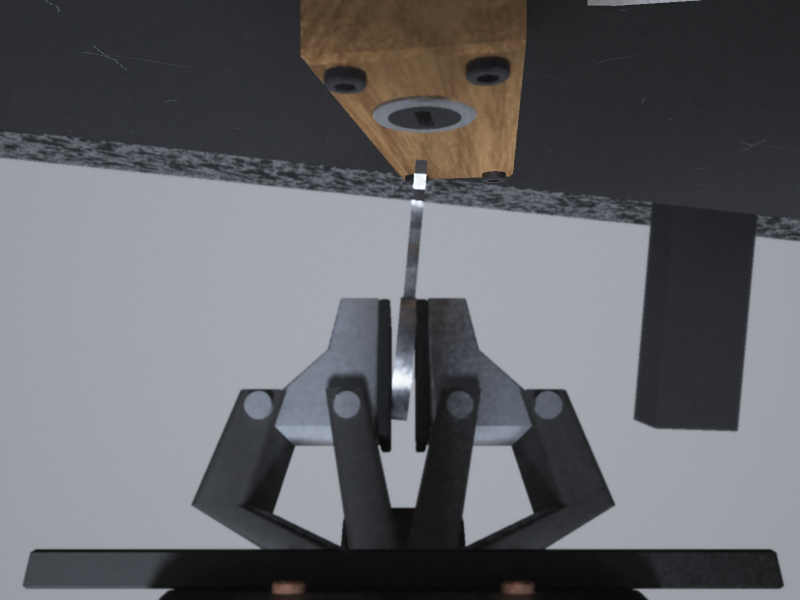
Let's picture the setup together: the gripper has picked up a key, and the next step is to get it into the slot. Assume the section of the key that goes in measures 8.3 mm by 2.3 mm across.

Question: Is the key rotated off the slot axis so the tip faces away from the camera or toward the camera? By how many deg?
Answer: Toward, 1°
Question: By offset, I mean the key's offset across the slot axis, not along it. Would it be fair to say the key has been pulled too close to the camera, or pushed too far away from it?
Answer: pushed
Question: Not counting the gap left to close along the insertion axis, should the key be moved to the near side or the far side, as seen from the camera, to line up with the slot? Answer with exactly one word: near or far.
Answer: near
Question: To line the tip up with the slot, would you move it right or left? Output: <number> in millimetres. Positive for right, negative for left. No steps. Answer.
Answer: 0.6
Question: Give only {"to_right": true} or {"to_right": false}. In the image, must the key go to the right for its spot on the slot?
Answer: {"to_right": true}
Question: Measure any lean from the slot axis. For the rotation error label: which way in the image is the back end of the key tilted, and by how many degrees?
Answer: Left, 5°
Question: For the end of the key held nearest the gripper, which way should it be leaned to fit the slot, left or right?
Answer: right
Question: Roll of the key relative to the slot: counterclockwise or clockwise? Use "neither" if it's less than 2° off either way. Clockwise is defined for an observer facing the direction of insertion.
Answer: Clockwise
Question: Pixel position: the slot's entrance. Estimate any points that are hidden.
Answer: (424, 118)
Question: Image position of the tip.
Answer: (421, 161)
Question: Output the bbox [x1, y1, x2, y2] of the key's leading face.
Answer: [415, 159, 427, 163]
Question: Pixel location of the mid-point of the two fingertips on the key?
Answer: (403, 318)
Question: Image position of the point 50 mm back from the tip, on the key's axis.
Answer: (399, 406)
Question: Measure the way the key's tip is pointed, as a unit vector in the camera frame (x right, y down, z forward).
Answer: [0.09, -1.00, -0.03]
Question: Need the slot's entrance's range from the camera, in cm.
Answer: 11.8 cm
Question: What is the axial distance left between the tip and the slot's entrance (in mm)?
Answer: 7.1 mm
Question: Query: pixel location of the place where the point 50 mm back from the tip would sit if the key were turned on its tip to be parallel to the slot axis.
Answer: (421, 408)
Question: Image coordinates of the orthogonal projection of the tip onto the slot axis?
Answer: (424, 155)
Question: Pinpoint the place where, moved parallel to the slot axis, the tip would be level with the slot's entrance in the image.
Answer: (421, 126)
